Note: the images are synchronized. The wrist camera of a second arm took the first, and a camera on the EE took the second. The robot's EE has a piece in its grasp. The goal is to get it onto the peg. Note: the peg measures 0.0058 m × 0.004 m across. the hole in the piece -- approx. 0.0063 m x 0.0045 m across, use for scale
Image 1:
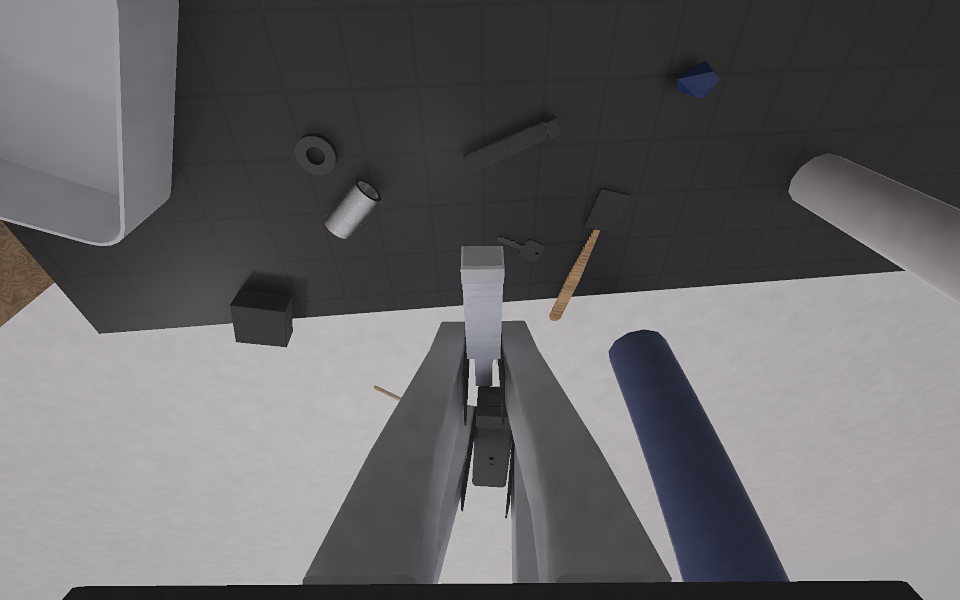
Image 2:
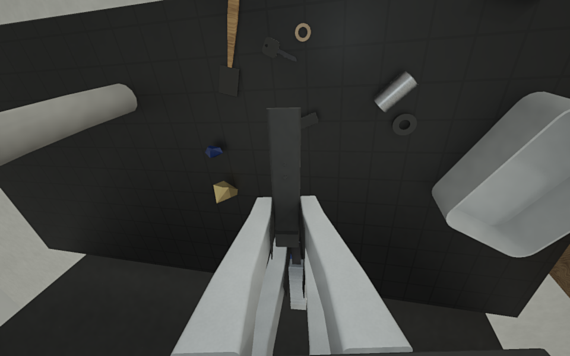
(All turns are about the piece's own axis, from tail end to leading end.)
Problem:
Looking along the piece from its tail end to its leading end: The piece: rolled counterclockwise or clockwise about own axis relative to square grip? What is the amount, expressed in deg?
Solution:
Clockwise, 5 deg
